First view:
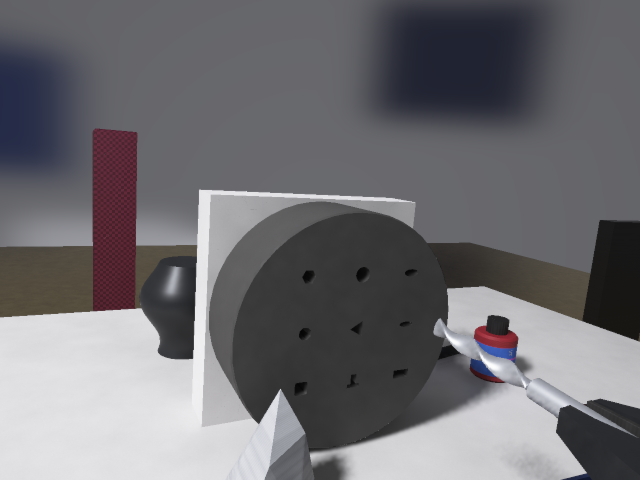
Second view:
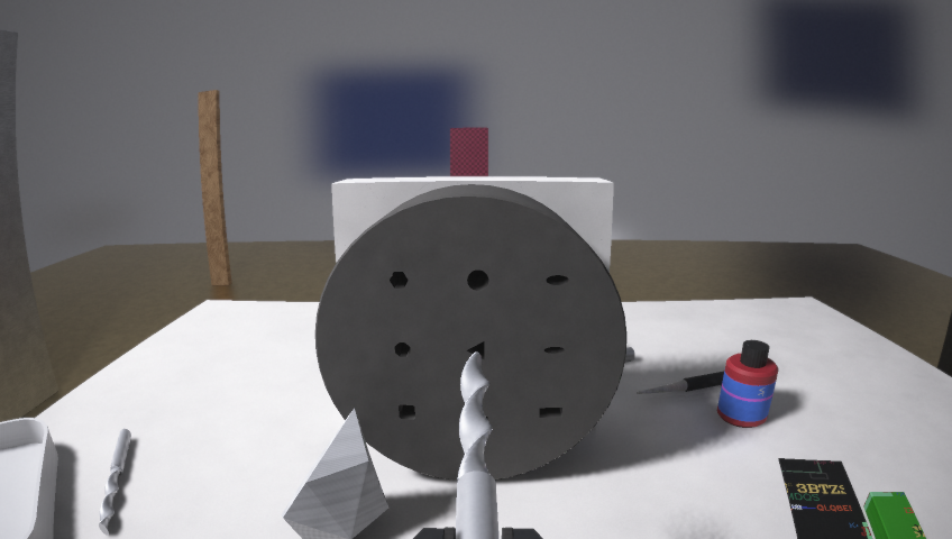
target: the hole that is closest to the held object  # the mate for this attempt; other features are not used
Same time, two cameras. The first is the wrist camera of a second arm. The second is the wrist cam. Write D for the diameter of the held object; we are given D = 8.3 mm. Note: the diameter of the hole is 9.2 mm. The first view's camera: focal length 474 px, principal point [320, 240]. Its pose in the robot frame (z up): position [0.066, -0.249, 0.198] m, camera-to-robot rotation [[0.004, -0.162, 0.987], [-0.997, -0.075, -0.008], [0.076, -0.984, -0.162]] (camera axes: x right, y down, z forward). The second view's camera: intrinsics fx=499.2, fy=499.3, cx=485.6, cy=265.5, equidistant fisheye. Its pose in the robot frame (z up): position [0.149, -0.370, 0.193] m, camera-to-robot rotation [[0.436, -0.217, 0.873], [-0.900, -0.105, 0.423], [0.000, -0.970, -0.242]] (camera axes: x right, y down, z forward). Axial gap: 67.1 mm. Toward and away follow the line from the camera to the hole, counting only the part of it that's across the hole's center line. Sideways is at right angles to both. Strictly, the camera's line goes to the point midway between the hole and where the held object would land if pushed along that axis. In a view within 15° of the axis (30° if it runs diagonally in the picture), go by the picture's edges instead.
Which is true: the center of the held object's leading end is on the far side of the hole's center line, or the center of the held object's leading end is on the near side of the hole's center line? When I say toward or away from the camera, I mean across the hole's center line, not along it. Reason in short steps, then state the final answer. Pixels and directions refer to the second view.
The second view: leading end at [474, 363], hole at [477, 280]
The first view: leading end at [437, 326], hole at [363, 274]
Let g be the gap along the axis, d the offset away from the second view's camera, and s the offset to the right in the second view
s ≈ 0.5 mm
In the second view it looks 25.2 mm out along the axis: 0.27 g + 0.96 d = 25.2
In the first view it looks 40.3 mm out along the axis: 0.56 g + 0.29 d + 0.77 s = 40.3
Solving: g = 67.5 mm, d = 7.3 mm
Answer: far side
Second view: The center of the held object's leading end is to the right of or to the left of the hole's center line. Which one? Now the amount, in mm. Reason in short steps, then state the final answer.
Leading end at [474, 363], hole at [477, 280]
Gap along the axis ≈ 67.1 mm
Pushed straight in, it lands at [478, 297]
Its miss has a component of 1.2 px right
Scale that way ≈ 2.34 px/mm
Offset = 1.2 / 2.34 = 0.5 mm
Answer: 0.5 mm right
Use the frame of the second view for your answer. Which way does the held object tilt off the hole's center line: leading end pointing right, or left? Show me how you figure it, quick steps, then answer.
Leading end at [474, 363]
50 mm back along its center line: [476, 476]
If it were straight, that would be at [470, 461]
The difference has a component of 6.9 px right
At about 4.66 px/mm, that's 6.9 / 4.66 = 1.5 mm
Its back end leans asin(1.5 / 50) = 2° that way, so its leading end points left
Answer: left
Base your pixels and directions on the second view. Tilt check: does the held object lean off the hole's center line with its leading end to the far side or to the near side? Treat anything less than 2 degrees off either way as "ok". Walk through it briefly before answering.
If it were straight, the held object would be seen about 25° from end-on
It's seen about 30° from end-on
Its back end leans 30 - 25 = 5° to the far side, so its leading end points to the near side
Answer: near side
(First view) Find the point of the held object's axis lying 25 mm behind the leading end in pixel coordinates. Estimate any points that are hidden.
[478, 352]
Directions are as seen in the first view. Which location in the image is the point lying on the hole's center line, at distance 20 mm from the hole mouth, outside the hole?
[382, 283]
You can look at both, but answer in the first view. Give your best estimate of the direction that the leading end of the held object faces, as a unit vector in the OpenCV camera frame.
[-0.45, -0.26, 0.86]
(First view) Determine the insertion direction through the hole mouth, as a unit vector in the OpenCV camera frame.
[-0.43, -0.18, 0.88]
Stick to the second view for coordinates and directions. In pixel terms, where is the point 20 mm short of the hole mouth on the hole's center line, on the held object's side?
[477, 294]
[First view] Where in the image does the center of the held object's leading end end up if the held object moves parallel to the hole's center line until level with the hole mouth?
[362, 287]
